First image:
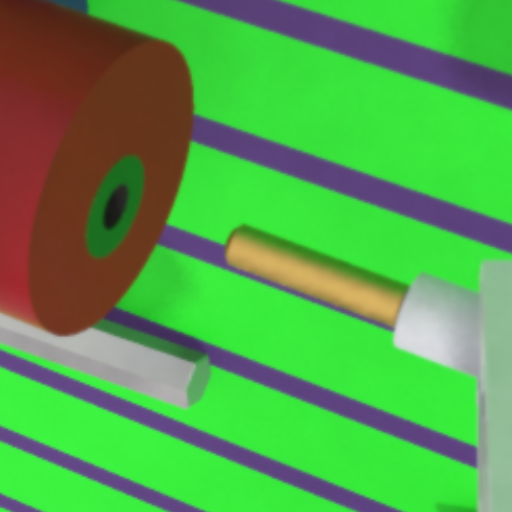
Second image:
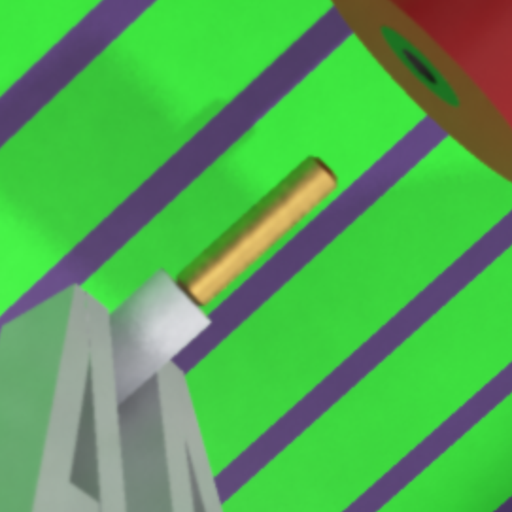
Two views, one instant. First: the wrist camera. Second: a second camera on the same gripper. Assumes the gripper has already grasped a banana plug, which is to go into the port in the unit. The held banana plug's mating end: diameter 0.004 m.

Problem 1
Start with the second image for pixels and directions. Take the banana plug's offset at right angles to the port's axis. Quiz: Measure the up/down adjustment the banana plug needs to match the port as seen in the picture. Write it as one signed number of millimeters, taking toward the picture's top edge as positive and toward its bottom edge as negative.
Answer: +1 mm
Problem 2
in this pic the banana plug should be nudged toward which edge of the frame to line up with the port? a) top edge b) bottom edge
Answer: a
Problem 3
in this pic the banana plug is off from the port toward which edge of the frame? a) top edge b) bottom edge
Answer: b
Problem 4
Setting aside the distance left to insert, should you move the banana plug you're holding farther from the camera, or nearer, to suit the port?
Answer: Nearer
